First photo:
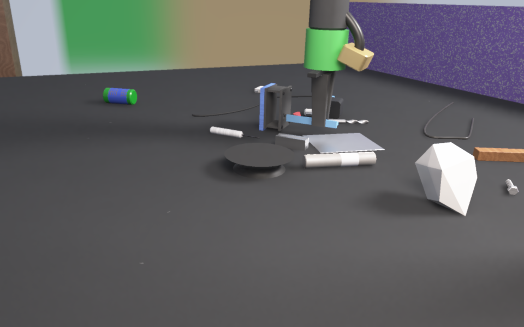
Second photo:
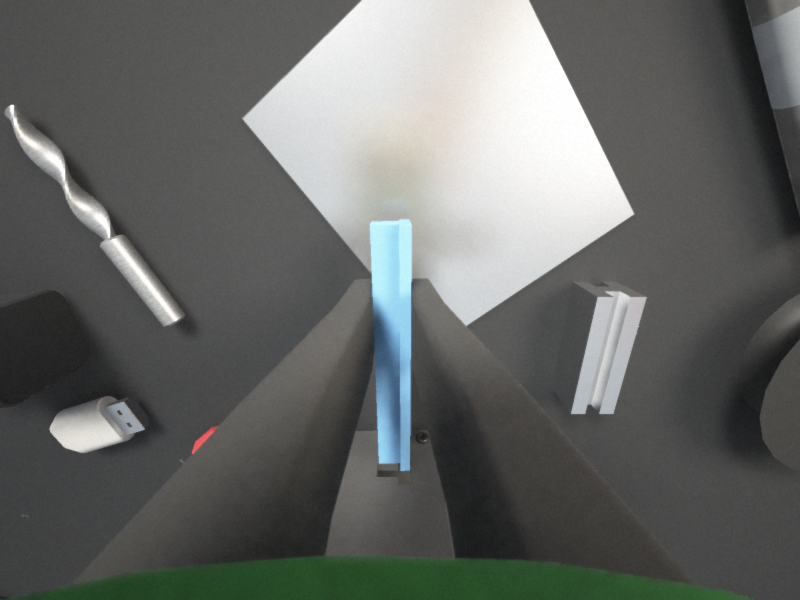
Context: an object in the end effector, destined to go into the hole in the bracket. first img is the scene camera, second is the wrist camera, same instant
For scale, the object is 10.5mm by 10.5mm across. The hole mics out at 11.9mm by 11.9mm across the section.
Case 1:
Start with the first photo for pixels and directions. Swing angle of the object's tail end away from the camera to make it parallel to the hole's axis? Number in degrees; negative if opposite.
0

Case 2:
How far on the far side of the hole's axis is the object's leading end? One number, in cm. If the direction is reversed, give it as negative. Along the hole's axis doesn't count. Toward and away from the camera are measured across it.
0.0

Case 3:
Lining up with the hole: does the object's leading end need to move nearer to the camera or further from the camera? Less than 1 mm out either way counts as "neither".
neither

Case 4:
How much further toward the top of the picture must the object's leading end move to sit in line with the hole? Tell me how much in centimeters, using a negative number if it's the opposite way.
0.0
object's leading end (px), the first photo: (287, 117)
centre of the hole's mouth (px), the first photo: (284, 116)
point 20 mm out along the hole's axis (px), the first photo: (296, 118)
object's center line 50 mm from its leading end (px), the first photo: (317, 121)
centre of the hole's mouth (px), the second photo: (393, 469)
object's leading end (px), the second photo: (394, 458)
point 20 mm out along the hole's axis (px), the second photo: (392, 424)
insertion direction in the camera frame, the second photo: [0.01, 0.93, 0.36]
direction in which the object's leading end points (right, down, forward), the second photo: [0.01, 0.93, 0.36]
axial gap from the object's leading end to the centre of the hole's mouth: 0.5 cm
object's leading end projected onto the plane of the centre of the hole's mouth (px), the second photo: (394, 469)
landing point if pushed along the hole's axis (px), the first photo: (284, 116)
